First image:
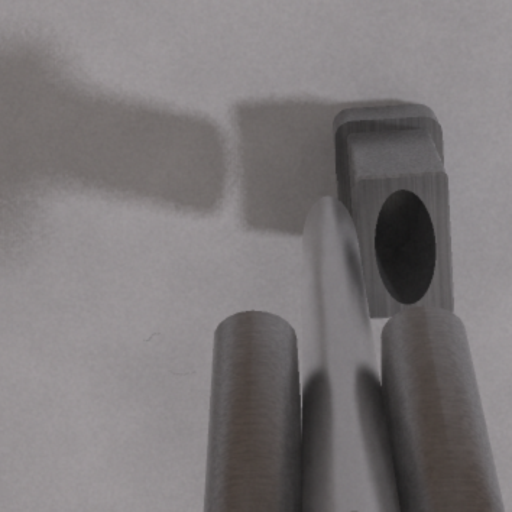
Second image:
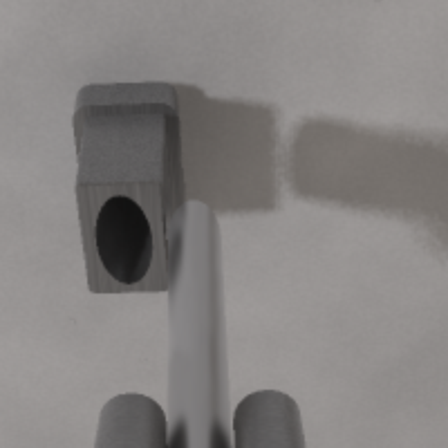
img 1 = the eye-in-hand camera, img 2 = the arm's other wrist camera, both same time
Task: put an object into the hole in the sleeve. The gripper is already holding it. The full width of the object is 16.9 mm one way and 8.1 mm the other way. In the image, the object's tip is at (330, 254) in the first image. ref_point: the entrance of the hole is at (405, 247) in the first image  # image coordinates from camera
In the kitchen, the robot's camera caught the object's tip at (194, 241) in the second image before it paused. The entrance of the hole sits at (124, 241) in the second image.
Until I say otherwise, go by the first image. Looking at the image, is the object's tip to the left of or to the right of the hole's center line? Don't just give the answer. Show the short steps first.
Leading end at (330, 254), hole at (405, 247)
Gap along the axis ≈ 0.8 mm
Pushed straight in, it lands at (330, 251)
Its miss has a component of 74.7 px to the left
Scale that way ≈ 7.09 px/mm
Offset = 74.7 / 7.09 = 10.5 mm
Final answer: left

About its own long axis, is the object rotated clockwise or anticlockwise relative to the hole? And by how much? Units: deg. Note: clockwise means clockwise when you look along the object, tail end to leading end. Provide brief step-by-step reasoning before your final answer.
Across its leading end, its midline runs from (302, 254) to (359, 253)
Matched to the hole, that would run from (302, 255) to (358, 252)
So it's rolled about 1° clockwise
Final answer: clockwise, 1 deg

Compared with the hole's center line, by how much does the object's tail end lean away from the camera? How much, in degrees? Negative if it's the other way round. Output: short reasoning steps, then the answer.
If it were straight, the object would be seen about 25° from end-on
It's seen about 21° from end-on
Its tail end leans 25 - 21 = 4° nearer to the camera, so its leading end points further from the camera
Final answer: -4
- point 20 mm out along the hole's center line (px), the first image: (424, 319)
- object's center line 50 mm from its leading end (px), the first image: (346, 452)
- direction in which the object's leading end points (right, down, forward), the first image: [0.08, -0.11, 0.99]
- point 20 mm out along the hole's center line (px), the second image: (117, 330)
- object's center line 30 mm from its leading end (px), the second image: (198, 395)
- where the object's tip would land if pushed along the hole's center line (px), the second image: (194, 238)

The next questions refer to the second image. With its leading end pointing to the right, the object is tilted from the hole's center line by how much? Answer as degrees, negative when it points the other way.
-1

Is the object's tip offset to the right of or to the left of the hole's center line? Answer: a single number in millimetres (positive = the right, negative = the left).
10.5

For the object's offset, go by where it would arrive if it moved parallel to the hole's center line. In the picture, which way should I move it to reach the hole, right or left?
left
